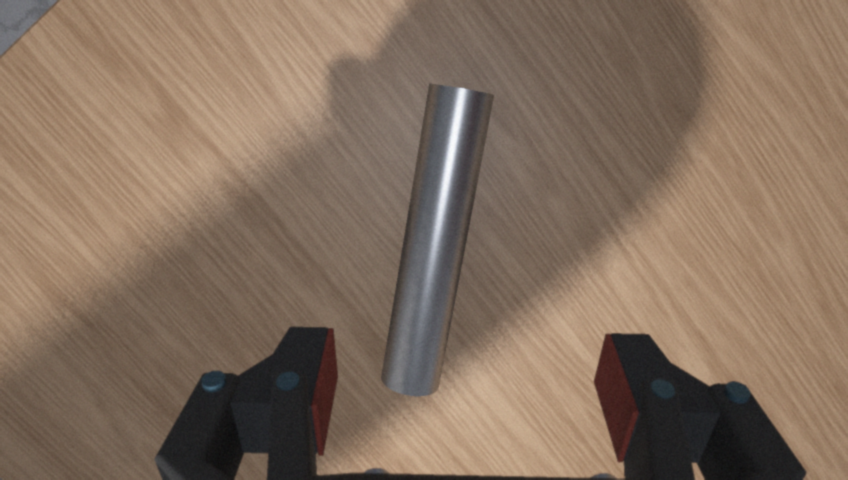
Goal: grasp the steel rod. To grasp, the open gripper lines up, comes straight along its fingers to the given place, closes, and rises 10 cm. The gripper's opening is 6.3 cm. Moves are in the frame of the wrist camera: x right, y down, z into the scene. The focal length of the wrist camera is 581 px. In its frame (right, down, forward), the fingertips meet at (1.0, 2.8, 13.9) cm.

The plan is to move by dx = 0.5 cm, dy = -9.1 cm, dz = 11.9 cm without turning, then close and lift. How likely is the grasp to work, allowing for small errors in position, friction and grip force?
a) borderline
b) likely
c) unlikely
c

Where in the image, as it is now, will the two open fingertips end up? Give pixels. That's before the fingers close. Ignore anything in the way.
(388, 96) and (530, 98)

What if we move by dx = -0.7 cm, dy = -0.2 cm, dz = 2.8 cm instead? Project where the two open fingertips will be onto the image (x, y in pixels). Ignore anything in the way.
(326, 327) and (544, 331)

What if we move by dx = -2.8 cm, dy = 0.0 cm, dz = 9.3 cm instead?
(302, 307) and (459, 310)

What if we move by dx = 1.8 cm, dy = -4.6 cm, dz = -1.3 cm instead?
(409, 153) and (699, 158)

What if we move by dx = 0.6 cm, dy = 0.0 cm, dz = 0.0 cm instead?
(359, 352) and (622, 357)
